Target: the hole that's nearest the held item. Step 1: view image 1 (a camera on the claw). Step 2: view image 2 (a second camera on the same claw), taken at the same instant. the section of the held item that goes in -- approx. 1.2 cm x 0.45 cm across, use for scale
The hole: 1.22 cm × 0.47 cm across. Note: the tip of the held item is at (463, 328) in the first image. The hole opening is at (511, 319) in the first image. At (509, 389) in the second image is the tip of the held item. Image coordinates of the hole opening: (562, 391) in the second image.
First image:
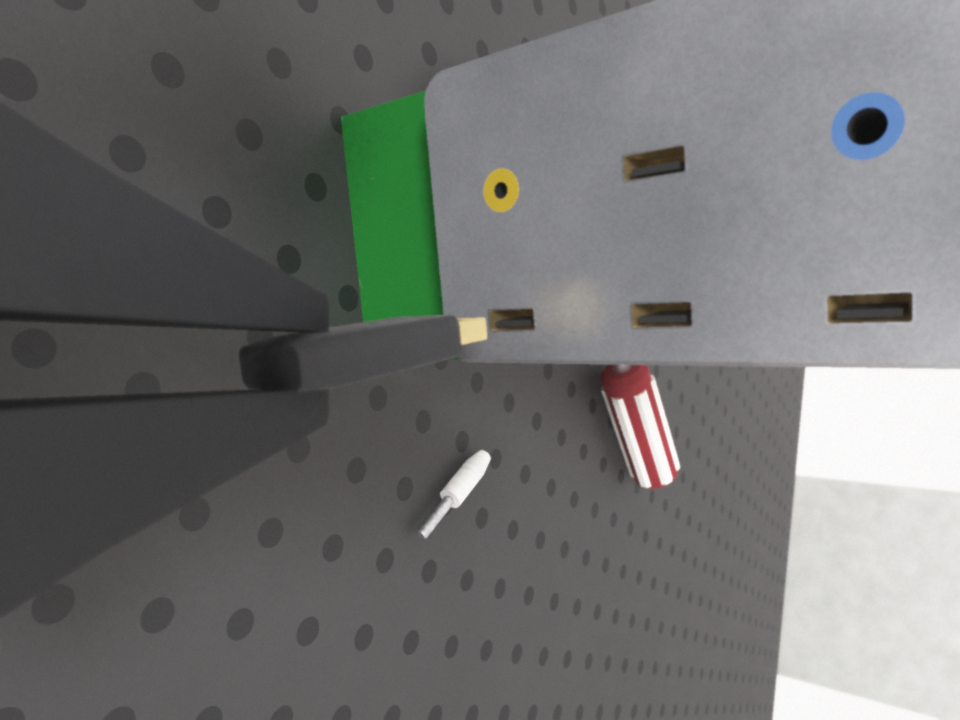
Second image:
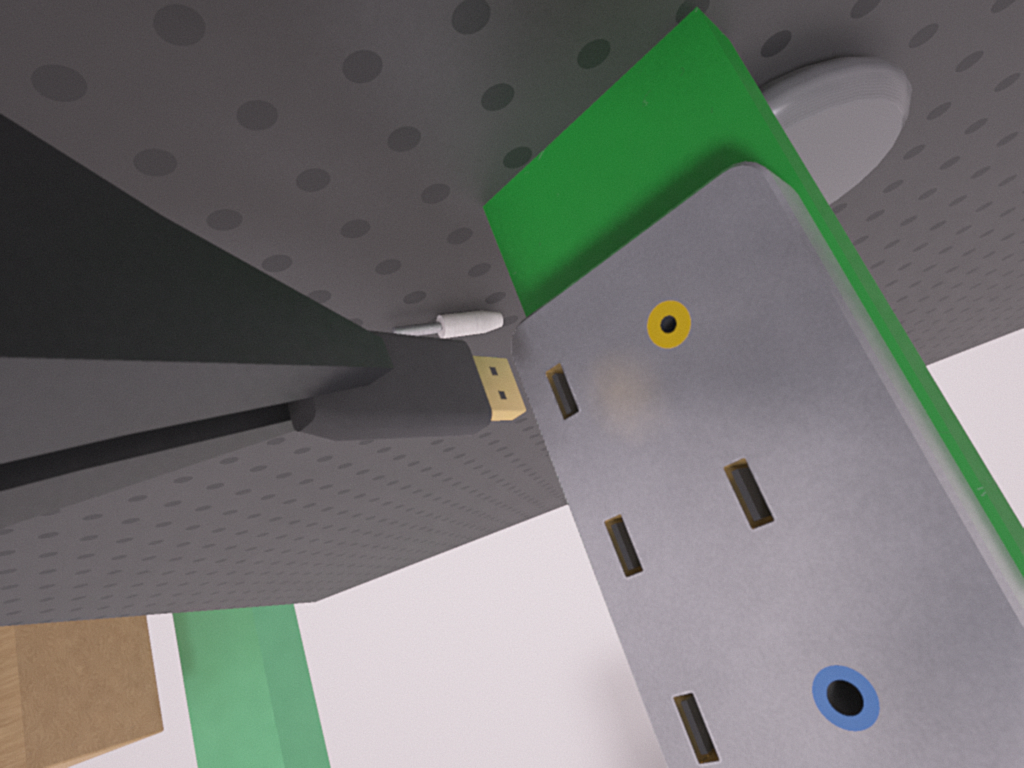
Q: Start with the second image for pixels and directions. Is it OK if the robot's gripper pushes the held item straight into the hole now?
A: Yes. It's lined up and straight, so push it straight in.
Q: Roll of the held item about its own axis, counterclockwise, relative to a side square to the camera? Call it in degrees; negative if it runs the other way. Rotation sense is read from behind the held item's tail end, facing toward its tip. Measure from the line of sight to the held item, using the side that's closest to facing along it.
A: 29
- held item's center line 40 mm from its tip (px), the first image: (313, 359)
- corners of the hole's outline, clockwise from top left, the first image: (488, 310), (533, 308), (534, 329), (490, 330)
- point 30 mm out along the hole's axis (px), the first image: (426, 336)
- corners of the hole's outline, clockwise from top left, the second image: (545, 372), (560, 362), (579, 411), (564, 420)
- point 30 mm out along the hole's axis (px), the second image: (467, 387)
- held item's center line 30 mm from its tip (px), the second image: (392, 385)
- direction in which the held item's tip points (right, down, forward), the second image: [0.66, 0.03, 0.75]
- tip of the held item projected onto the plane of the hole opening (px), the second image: (562, 391)
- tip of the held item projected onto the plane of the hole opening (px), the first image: (511, 319)
